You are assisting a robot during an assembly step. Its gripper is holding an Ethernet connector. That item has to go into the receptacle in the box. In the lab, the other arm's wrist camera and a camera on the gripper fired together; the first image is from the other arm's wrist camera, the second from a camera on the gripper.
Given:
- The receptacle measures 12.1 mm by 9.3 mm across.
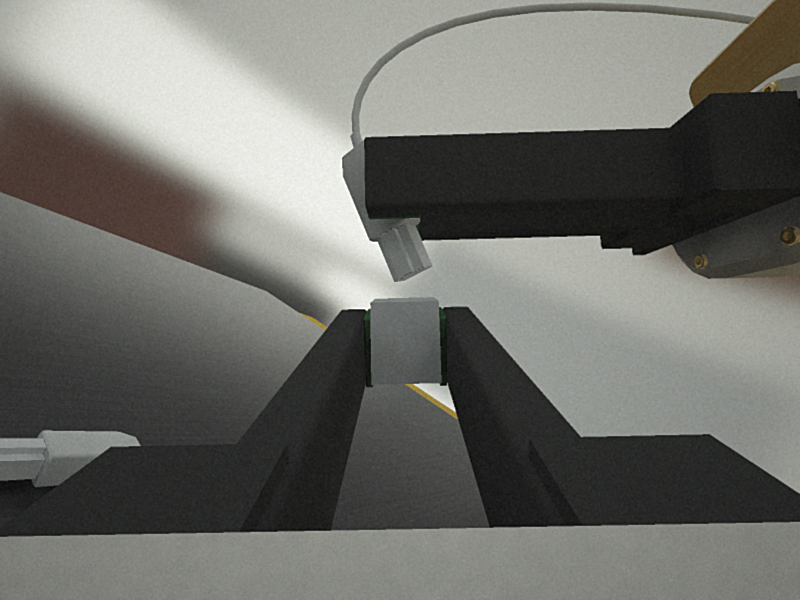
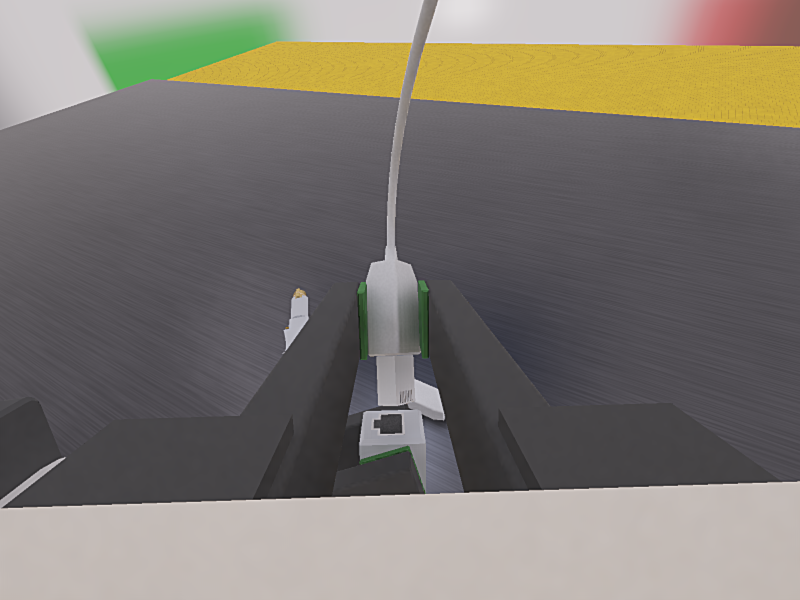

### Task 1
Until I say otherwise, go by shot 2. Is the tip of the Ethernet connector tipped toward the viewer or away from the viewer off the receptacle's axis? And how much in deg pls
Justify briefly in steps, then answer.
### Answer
If it were straight, the Ethernet connector would be seen about 62° from end-on
It's seen about 83° from end-on
Its rear end leans 83 - 62 = 21° away from the viewer, so its tip points toward the viewer
Answer: Toward, 21°

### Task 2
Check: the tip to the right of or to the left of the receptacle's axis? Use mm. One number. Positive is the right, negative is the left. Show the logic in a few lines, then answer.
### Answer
Tip at (397, 403), receptacle at (391, 423)
Gap along the axis ≈ 8.7 mm
Pushed straight in, it lands at (397, 428)
Its miss has a component of 6.5 px to the right
Scale that way ≈ 3.11 px/mm
Offset = 6.5 / 3.11 = 2.1 mm
Answer: 2.1

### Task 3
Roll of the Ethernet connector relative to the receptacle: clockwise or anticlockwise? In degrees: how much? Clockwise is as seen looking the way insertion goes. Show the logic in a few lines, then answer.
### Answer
Across its tip, its midline runs from (385, 403) to (409, 403)
Matched to the receptacle, that would run from (383, 404) to (411, 402)
So it's rolled about 31° clockwise
Answer: Clockwise, 31°

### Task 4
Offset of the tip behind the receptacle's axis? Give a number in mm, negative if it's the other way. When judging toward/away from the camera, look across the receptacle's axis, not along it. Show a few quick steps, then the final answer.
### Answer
Shot 2: tip at (397, 403), receptacle at (391, 423)
Shot 1: tip at (413, 274), receptacle at (404, 301)
Let g be the gap along the axis, d the offset away from shot 2's camera, and s the offset to the right in shot 2
s ≈ 2.1 mm
In shot 2 it looks 6.0 mm out along the axis: 0.86 g + 0.51 d = 6.0
In shot 1 it looks 3.1 mm across the axis (right is positive): -1.0 d - 0.01 s = 3.1
Solving: g = 8.8 mm, d = -3.1 mm
Answer: -3.1

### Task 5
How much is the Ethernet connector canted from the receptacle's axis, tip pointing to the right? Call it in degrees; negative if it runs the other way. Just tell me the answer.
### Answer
1

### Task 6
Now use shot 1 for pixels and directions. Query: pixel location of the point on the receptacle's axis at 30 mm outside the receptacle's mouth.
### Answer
(402, 208)

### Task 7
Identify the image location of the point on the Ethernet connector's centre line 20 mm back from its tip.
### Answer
(389, 218)

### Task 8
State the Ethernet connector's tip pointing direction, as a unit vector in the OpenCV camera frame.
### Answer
[0.38, 0.92, -0.09]

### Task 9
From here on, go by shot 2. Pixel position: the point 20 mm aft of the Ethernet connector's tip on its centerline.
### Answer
(394, 339)

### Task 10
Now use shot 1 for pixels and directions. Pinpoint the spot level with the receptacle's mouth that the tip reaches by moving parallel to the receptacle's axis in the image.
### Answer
(414, 301)
